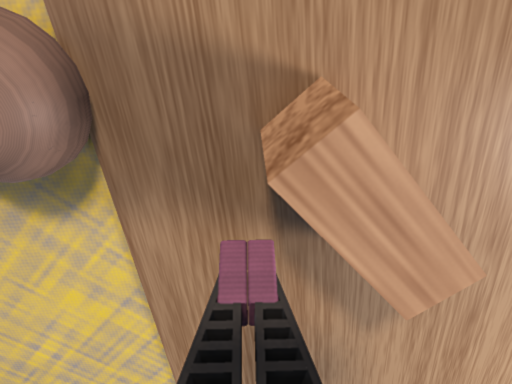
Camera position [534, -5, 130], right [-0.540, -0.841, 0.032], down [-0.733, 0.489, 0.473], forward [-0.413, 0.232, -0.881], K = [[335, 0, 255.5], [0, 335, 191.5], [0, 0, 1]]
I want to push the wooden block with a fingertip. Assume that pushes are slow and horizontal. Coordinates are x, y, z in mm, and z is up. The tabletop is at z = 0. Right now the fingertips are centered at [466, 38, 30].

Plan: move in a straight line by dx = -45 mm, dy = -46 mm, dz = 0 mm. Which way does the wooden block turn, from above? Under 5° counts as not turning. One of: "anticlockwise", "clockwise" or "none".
anticlockwise
